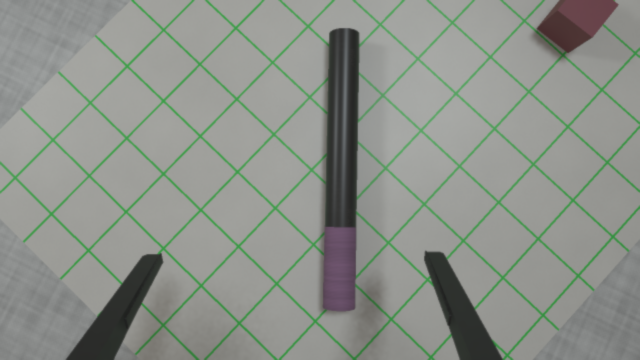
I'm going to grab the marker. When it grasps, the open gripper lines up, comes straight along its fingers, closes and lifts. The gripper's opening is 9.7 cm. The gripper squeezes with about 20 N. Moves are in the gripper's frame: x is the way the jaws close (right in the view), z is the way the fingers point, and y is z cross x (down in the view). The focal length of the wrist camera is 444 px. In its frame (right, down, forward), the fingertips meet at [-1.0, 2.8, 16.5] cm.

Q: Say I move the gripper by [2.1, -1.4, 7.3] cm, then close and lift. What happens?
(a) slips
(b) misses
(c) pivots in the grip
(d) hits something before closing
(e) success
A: e

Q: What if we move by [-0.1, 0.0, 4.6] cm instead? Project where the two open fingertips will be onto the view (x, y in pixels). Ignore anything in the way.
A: [192, 198] and [401, 197]

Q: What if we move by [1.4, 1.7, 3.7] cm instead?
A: [224, 241] and [434, 239]

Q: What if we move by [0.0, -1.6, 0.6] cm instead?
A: [160, 212] and [424, 210]

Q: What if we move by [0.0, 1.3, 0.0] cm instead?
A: [168, 285] and [420, 283]
